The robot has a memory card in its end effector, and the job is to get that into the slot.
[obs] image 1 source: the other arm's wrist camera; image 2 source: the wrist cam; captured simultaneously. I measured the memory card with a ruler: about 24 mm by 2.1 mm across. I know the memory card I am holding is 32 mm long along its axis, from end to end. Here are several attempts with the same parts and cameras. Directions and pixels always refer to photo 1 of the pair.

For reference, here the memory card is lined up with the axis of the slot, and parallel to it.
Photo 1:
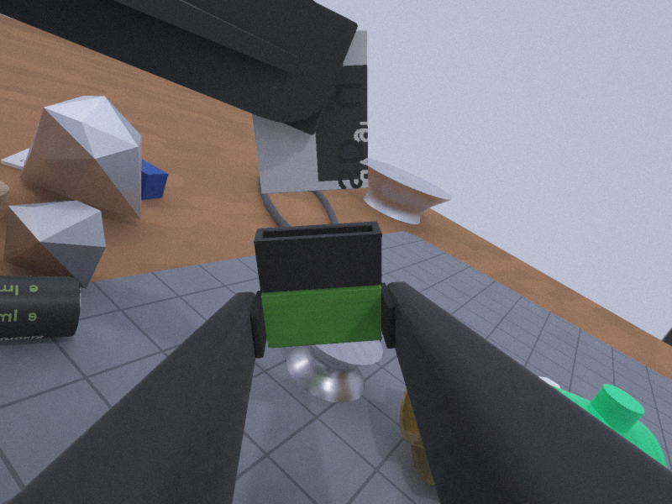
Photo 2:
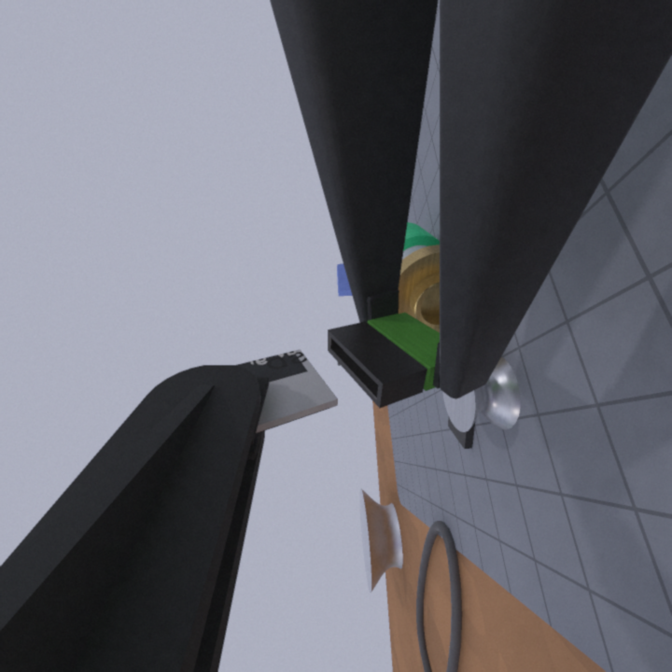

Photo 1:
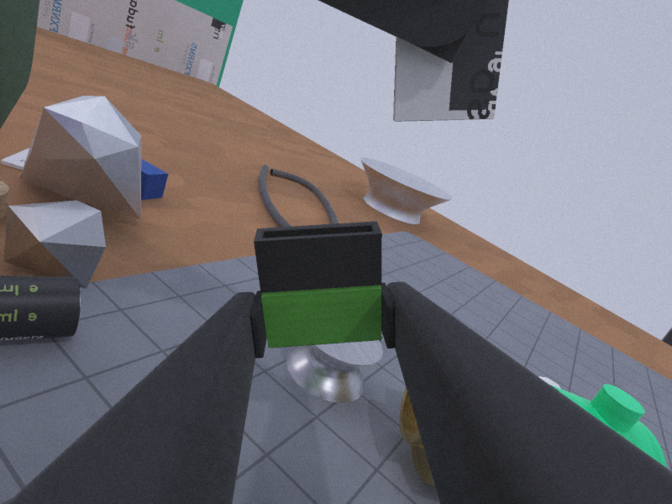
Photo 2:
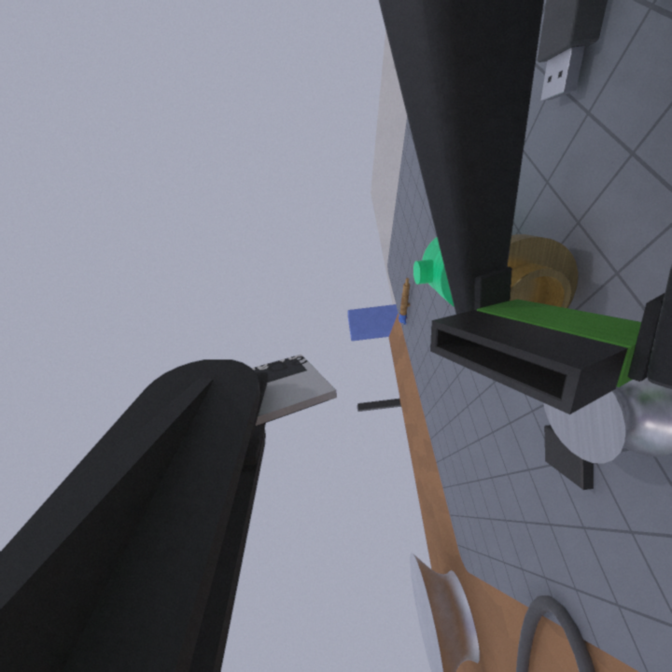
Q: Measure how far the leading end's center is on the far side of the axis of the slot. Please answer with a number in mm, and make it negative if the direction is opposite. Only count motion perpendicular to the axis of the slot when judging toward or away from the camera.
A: 15.3
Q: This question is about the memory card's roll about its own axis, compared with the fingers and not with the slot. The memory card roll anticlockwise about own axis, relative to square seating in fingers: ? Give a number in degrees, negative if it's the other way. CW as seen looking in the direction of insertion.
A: 10
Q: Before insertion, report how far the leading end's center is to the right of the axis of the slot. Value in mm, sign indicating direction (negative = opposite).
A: 29.7
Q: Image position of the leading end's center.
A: (443, 120)
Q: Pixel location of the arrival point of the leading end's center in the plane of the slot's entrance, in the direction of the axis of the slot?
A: (437, 207)
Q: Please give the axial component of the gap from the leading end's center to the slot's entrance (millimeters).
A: 22.4 mm

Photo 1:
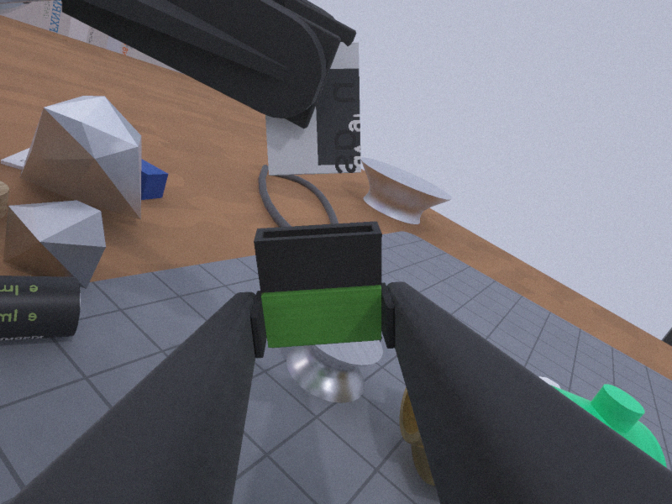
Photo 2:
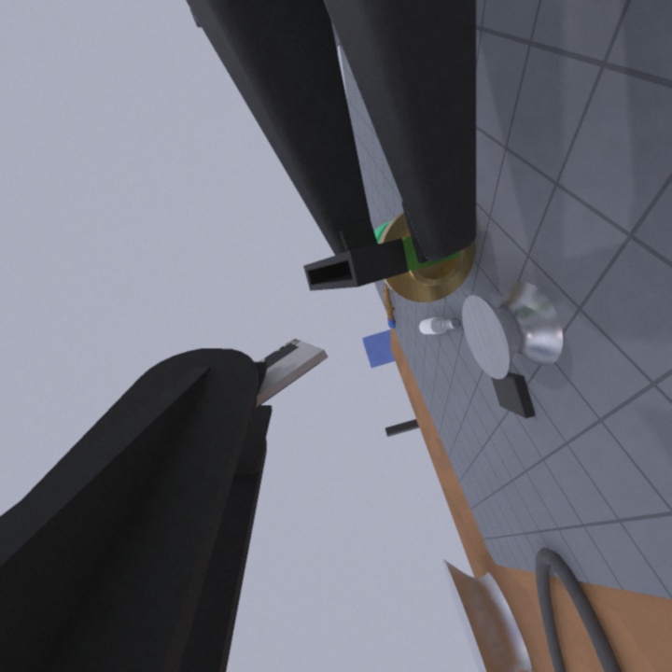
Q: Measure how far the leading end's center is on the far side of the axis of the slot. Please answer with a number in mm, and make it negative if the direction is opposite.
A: 16.2
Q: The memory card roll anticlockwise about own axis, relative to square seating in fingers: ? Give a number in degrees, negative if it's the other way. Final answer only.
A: 23
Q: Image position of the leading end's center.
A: (315, 174)
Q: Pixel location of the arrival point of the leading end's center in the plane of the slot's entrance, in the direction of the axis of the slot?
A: (317, 207)
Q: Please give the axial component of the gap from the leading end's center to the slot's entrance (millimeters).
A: 9.3 mm

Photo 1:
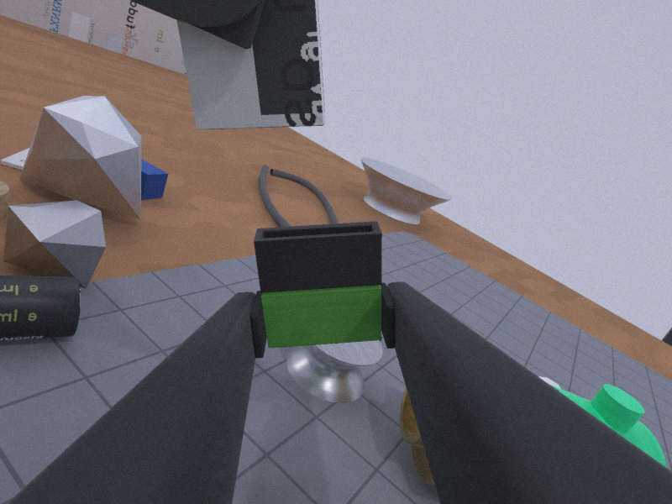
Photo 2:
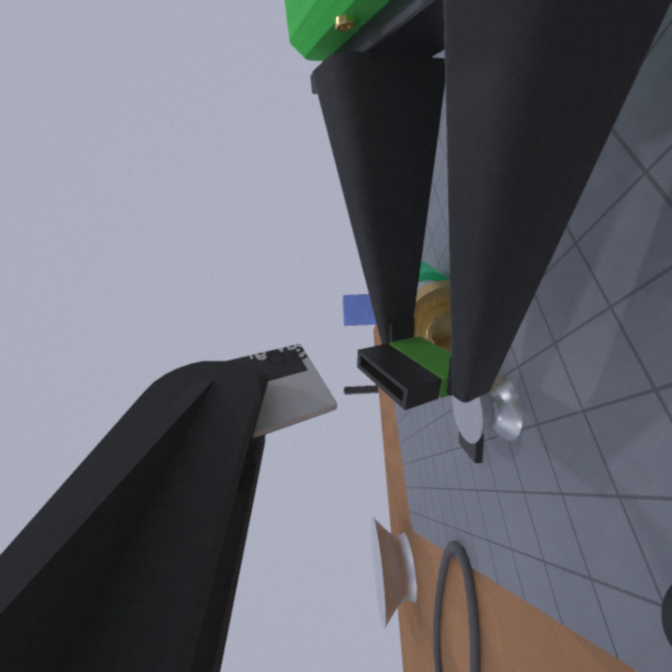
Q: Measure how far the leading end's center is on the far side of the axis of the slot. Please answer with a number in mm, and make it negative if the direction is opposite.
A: -12.9
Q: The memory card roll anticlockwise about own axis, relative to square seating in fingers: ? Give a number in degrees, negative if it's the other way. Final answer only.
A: -9
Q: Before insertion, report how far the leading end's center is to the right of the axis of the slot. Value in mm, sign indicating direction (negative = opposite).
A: -9.9
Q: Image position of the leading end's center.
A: (260, 127)
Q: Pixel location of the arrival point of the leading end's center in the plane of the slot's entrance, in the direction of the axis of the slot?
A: (275, 258)
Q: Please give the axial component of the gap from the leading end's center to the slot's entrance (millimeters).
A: 26.8 mm

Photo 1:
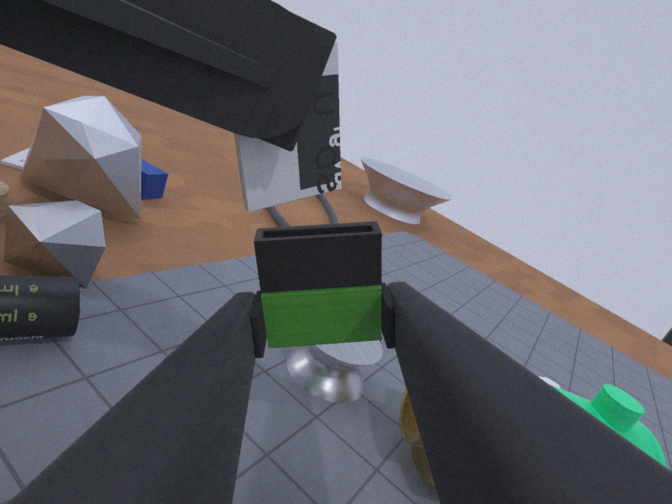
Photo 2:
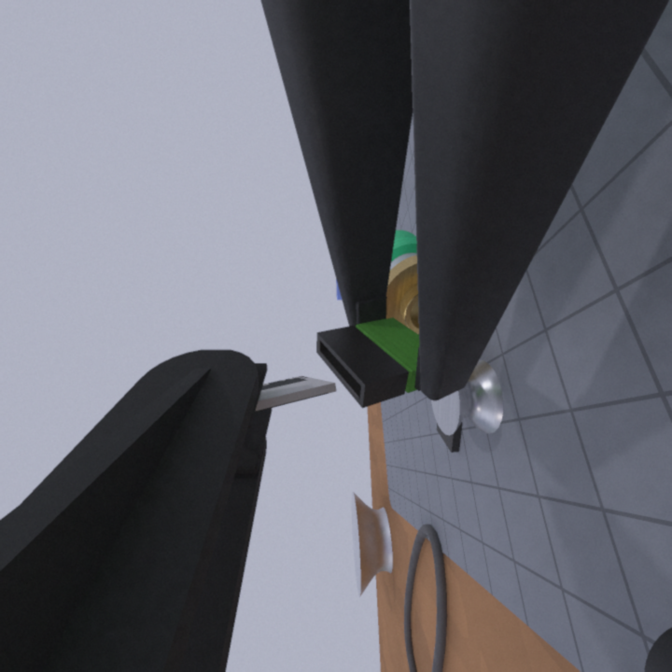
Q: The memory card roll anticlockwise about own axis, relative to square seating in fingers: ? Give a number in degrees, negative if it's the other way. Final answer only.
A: 30
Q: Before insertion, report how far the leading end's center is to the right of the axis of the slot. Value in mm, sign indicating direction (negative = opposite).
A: -4.6
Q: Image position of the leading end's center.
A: (295, 198)
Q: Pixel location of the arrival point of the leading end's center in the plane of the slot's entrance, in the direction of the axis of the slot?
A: (298, 232)
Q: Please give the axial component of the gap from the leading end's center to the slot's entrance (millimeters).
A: 8.3 mm

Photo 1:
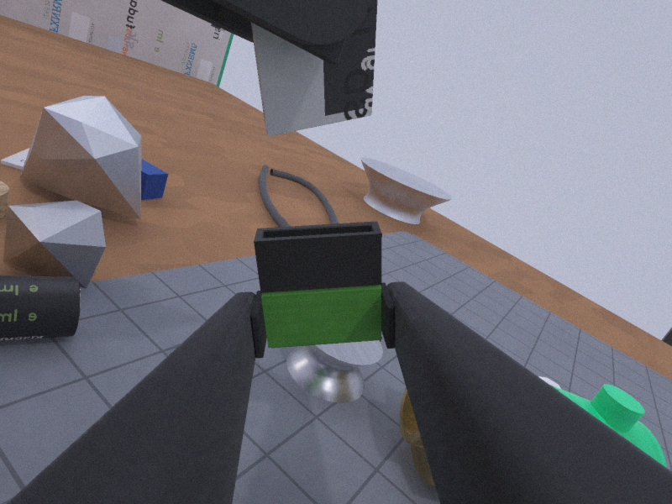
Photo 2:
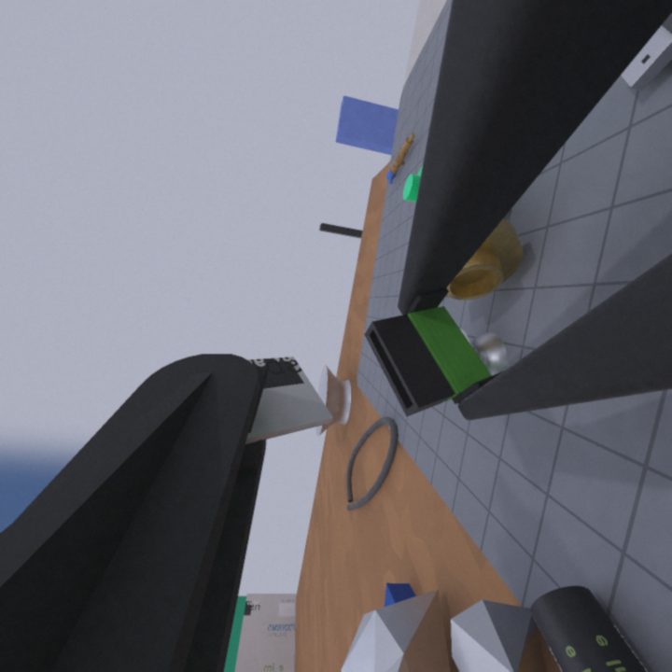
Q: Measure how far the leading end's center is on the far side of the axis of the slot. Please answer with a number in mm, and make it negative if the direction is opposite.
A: 3.1
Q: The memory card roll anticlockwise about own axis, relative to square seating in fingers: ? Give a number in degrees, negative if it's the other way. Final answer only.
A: -14
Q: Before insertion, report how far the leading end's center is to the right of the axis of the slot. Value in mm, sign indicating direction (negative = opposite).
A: 2.0
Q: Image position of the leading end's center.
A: (320, 123)
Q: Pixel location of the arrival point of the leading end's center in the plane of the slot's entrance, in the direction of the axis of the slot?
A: (325, 225)
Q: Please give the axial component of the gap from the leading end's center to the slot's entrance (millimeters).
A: 24.2 mm
